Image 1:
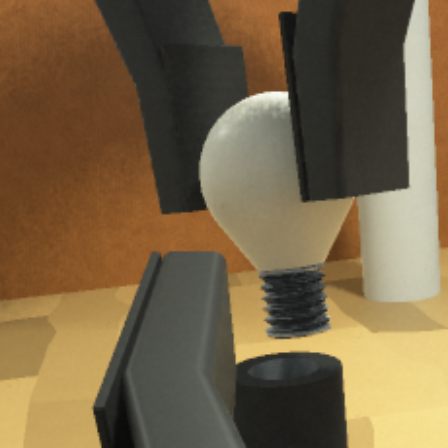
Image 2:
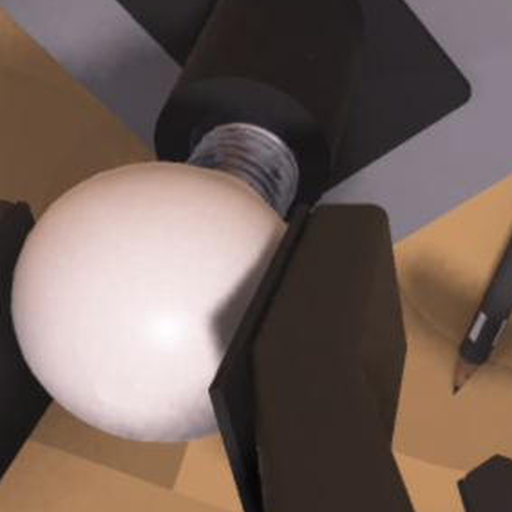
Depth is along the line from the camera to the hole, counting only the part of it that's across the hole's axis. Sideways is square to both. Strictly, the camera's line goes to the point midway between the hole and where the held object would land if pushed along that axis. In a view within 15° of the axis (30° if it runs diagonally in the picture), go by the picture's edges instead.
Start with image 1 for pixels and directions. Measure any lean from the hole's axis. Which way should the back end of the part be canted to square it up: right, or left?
It should be canted right.

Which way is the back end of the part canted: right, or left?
It's canted left.

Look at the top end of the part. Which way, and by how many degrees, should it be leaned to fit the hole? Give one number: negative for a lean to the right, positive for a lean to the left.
-2°

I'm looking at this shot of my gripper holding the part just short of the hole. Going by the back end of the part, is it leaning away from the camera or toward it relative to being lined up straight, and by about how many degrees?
Away from the camera, 5°

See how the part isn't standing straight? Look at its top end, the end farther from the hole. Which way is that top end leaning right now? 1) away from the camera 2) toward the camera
1

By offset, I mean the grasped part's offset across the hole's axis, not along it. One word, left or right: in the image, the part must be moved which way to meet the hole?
left

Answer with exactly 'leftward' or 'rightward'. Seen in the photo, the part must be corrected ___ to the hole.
leftward

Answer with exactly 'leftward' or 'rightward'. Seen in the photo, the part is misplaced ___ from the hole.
rightward
